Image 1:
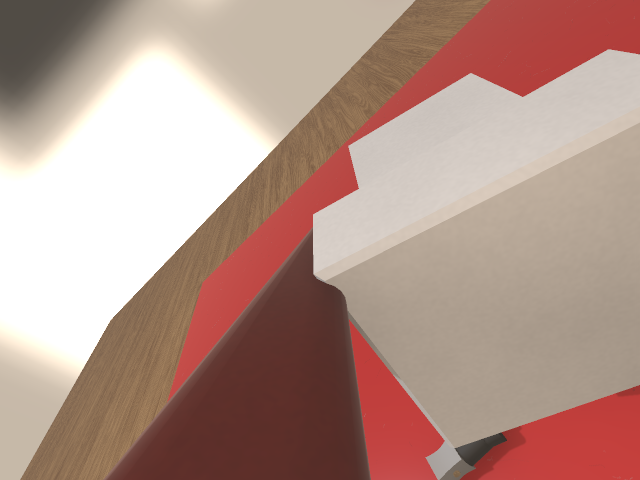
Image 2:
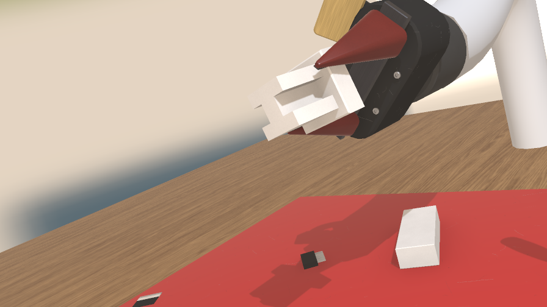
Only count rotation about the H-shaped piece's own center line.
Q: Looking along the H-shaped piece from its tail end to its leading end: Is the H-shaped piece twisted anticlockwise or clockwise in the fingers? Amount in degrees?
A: anticlockwise, 30 degrees
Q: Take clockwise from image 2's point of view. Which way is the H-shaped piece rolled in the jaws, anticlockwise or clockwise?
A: clockwise
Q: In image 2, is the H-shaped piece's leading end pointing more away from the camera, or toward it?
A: toward
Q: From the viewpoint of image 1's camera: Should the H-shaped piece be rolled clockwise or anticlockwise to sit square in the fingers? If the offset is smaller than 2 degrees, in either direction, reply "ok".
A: clockwise
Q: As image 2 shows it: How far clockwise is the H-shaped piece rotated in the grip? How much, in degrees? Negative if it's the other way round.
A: 30
